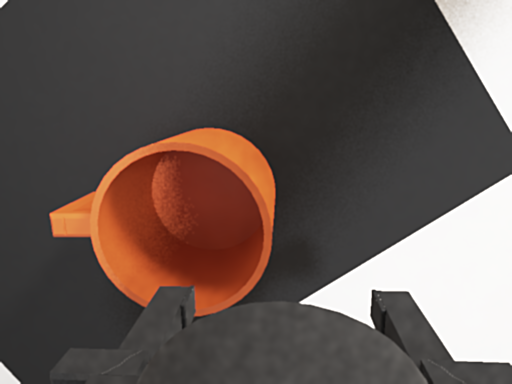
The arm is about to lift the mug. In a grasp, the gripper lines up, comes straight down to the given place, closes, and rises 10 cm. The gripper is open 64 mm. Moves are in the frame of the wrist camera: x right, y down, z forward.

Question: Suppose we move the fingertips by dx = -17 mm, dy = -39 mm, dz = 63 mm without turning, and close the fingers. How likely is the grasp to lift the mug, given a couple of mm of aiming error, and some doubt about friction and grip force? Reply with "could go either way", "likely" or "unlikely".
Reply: likely

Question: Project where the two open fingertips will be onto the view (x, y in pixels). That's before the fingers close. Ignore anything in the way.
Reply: (182, 193) and (302, 193)
